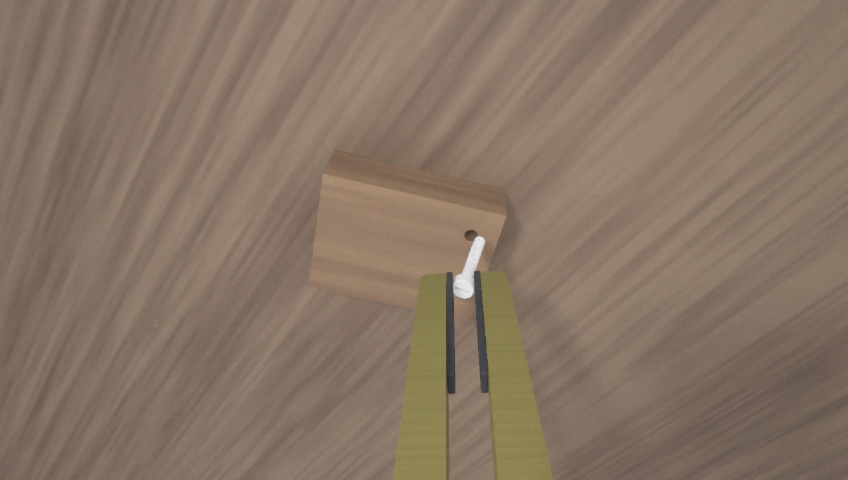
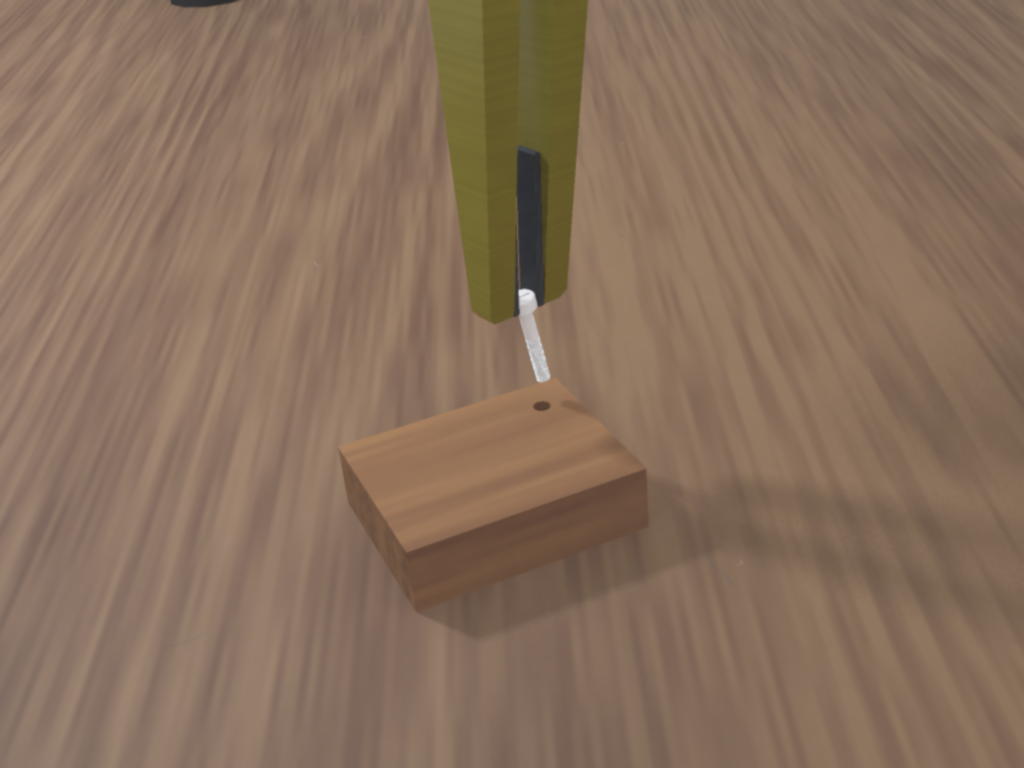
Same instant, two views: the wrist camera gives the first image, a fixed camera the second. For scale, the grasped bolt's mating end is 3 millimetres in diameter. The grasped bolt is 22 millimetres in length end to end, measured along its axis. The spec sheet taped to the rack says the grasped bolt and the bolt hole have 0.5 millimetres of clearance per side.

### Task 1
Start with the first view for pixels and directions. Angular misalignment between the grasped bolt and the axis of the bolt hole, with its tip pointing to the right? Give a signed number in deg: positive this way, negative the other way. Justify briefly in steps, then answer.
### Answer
Tip at [479, 240]
20 mm back along its center line: [463, 285]
If it were straight, that would be at [478, 286]
The difference has a component of 14.8 px to the left
At about 4.06 px/mm, that's 14.8 / 4.06 = 3.6 mm
Its rear end leans asin(3.6 / 20) = 10° that way, so its tip points to the right
Final answer: +10

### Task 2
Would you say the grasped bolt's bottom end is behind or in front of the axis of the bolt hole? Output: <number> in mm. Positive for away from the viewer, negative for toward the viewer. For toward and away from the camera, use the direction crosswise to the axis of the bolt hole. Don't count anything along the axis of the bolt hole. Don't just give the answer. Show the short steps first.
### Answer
The first view: tip at [479, 240], bolt hole at [471, 235]
The second view: tip at [543, 378], bolt hole at [541, 406]
Let g be the gap along the axis, d the offset away from the first view's camera, and s the offset to the right in the first view
s ≈ 2.5 mm
In the first view it looks 1.3 mm out along the axis: 0.56 g + 0.83 d - 0.01 s = 1.3
In the second view it looks 6.0 mm out along the axis: 0.84 g - 0.43 d + 0.32 s = 6.0
Solving: g = 5.2 mm, d = -1.9 mm
Final answer: -1.9

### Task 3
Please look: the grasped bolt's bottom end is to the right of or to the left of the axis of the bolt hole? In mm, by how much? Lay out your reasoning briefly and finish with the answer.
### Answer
Tip at [479, 240], bolt hole at [471, 235]
Gap along the axis ≈ 5.2 mm
Pushed straight in, it lands at [480, 230]
Its miss has a component of 8.8 px to the right
Scale that way ≈ 3.56 px/mm
Offset = 8.8 / 3.56 = 2.5 mm
Final answer: 2.5 mm right
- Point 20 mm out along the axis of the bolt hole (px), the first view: [469, 279]
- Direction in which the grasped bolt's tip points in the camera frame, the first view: [0.27, -0.55, 0.79]
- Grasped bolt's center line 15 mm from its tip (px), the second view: [528, 323]
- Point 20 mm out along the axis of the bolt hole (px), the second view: [534, 325]
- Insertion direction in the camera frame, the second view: [0.09, 0.85, 0.52]
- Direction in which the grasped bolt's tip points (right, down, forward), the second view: [0.23, 0.77, 0.60]
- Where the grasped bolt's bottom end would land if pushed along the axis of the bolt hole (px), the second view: [545, 398]

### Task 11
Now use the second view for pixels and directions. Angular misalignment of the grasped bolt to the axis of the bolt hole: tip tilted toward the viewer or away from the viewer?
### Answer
Away

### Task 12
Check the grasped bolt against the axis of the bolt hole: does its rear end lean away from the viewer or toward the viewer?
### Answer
Toward
